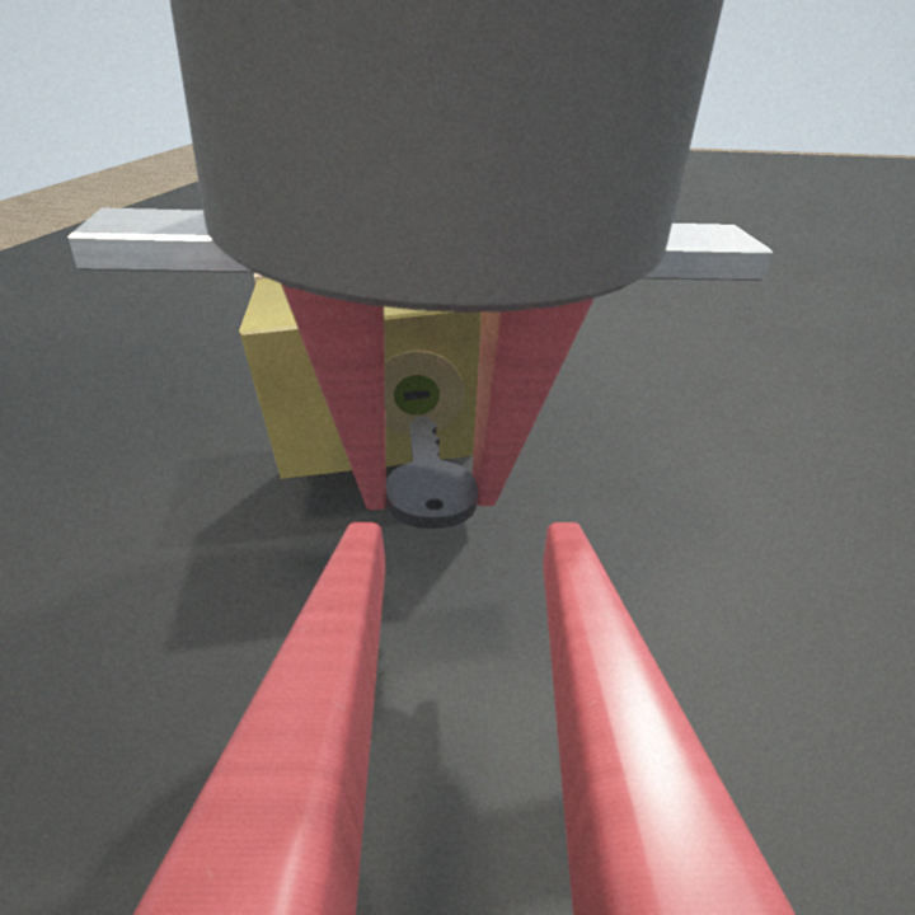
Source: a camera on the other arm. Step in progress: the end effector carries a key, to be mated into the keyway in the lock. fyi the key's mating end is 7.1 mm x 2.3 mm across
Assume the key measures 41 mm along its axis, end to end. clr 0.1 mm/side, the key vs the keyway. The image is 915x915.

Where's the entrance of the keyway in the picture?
(416, 395)

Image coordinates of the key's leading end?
(422, 420)

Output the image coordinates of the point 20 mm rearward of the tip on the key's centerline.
(428, 465)

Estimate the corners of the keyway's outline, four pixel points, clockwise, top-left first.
(403, 392), (429, 389), (430, 397), (404, 400)

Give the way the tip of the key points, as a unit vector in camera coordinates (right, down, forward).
[-0.12, -0.58, 0.80]

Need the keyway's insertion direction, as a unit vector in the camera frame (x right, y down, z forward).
[-0.12, -0.58, 0.81]

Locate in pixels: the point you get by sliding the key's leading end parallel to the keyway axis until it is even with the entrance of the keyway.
(418, 387)

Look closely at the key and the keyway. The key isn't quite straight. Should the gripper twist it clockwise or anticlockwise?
anticlockwise

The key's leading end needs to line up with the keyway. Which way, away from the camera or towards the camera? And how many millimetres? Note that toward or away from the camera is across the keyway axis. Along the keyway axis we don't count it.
2.5 mm away
